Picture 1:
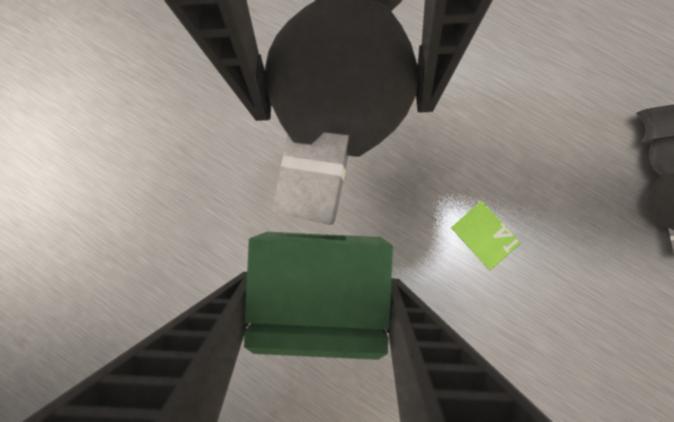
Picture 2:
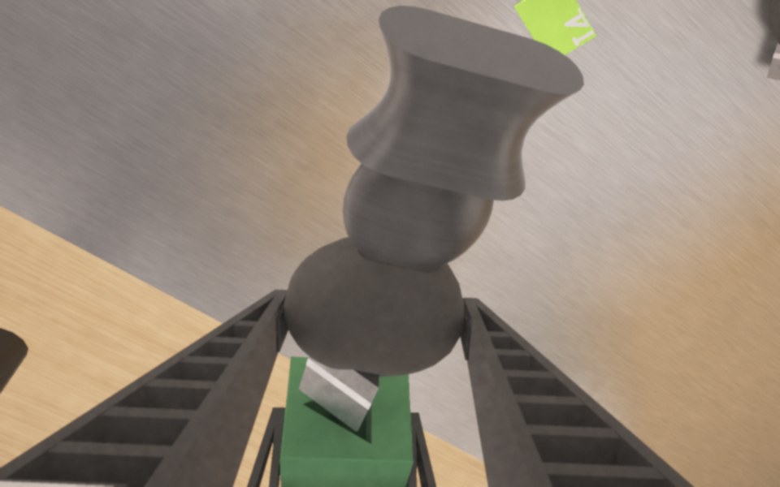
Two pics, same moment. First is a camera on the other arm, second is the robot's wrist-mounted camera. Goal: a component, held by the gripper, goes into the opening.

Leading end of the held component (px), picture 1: (312, 220)
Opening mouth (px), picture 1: (322, 237)
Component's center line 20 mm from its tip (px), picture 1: (329, 133)
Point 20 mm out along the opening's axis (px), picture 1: (326, 148)
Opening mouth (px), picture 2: (348, 406)
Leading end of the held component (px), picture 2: (339, 396)
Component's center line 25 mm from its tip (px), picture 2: (364, 334)
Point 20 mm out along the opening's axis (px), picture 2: (355, 358)
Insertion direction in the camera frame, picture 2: [-0.11, 0.69, 0.72]
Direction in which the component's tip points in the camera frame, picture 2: [-0.27, 0.67, 0.69]
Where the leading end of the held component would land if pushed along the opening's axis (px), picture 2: (338, 404)
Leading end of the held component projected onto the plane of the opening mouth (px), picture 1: (311, 236)
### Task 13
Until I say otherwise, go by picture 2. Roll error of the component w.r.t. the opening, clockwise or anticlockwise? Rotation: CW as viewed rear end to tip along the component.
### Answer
Clockwise
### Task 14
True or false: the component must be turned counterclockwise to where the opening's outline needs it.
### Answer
True
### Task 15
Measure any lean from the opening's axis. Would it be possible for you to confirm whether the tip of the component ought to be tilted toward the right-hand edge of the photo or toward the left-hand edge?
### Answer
It ought to be tilted toward the right-hand edge.
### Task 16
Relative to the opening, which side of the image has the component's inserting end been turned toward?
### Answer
Left
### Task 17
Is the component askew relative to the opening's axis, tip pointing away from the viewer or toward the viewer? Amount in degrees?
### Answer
1° toward
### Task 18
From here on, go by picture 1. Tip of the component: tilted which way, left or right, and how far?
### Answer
9° to the left
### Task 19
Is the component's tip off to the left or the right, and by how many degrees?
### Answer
The left, 9°
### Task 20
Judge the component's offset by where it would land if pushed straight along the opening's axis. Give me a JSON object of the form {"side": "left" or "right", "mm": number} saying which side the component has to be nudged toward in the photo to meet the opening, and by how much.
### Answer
{"side": "right", "mm": 2}
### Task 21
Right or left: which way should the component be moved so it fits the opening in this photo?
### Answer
right
